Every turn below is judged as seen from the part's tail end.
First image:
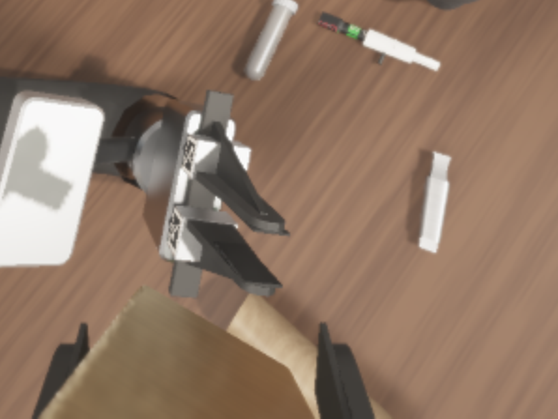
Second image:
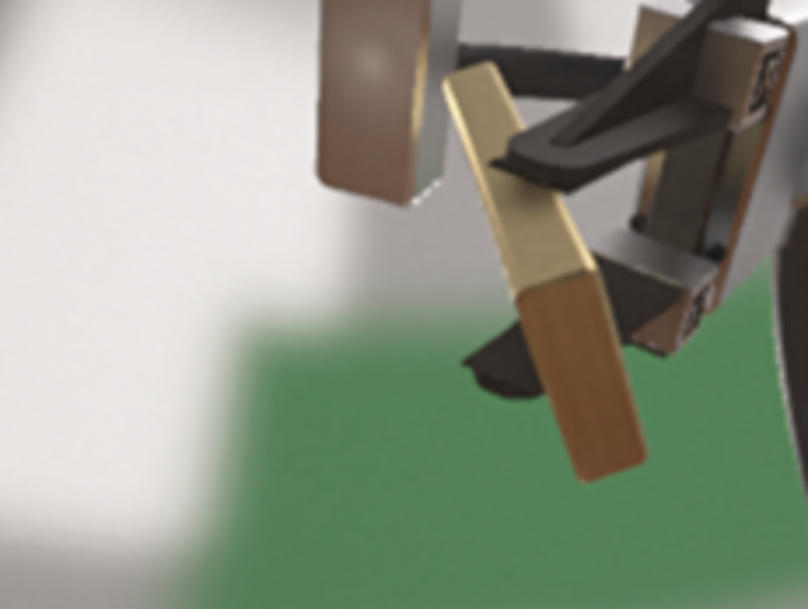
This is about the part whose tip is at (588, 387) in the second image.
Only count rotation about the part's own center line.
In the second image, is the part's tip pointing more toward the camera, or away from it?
toward
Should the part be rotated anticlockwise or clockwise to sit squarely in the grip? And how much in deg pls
anticlockwise, 25.3°
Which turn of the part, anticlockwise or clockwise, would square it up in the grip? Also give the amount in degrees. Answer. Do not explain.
anticlockwise, 25.3°
